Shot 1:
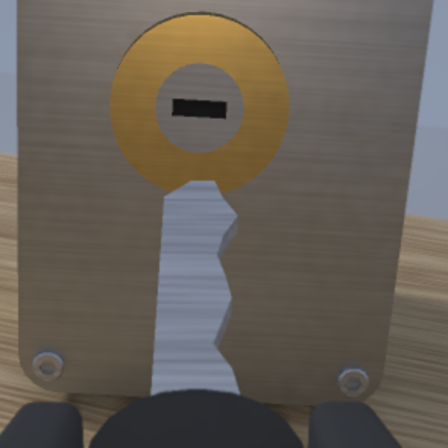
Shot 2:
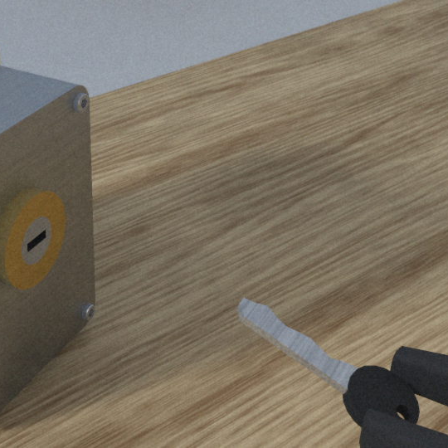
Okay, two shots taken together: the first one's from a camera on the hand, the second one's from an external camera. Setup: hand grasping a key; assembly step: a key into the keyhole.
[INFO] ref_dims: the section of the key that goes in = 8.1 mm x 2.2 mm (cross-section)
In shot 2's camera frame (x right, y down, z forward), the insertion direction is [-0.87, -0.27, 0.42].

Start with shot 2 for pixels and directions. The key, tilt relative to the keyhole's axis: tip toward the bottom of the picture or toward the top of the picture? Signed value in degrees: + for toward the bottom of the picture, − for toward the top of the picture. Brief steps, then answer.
Tip at [239, 302]
30 mm back along its center line: [342, 374]
If it were straight, that would be at [356, 342]
The difference has a component of 35.5 px toward the bottom of the picture
At about 4.2 px/mm, that's 35.5 / 4.2 = 8.5 mm
Its back end leans asin(8.5 / 30) = 16° that way, so its tip points toward the top of the picture
Final answer: -16
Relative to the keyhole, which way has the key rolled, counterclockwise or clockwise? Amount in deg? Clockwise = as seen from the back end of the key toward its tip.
Counterclockwise, 3°
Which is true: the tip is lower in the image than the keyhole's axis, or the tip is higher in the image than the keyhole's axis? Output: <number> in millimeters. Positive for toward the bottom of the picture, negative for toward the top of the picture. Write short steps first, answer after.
Tip at [239, 302], keyhole at [36, 240]
Gap along the axis ≈ 62.2 mm
Pushed straight in, it lands at [36, 233]
Its miss has a component of 6.5 px toward the top of the picture
Scale that way ≈ 3.58 px/mm
Offset = 6.5 / 3.58 = 1.8 mm
Final answer: -1.8
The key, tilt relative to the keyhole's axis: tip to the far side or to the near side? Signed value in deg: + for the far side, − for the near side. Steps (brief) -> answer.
If it were straight, the key would be seen about 73° from end-on
It's seen about 87° from end-on
Its back end leans 87 - 73 = 14° to the far side, so its tip points to the near side
Final answer: -14
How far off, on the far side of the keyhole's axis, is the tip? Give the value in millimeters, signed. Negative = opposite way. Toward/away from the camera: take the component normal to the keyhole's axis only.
-1.4
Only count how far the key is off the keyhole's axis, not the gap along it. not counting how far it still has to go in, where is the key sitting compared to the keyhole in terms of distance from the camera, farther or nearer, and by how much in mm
nearer, 1.4 mm
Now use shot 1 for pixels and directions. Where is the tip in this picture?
[203, 188]
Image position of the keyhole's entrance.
[199, 108]
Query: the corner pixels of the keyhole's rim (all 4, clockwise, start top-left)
[172, 98], [227, 101], [226, 118], [171, 115]
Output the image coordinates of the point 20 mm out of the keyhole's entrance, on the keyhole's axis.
[199, 133]
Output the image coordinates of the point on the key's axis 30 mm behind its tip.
[198, 386]
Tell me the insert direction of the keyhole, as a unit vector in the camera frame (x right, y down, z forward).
[0.00, -0.40, 0.92]
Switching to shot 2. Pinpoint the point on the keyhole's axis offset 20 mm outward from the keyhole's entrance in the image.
[96, 261]
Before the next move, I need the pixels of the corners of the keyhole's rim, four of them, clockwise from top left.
[26, 244], [45, 229], [45, 237], [27, 252]
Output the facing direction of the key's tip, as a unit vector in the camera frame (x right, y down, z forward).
[-0.80, -0.56, 0.19]
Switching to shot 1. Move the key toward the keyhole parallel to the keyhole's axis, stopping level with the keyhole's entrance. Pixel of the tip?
[200, 94]
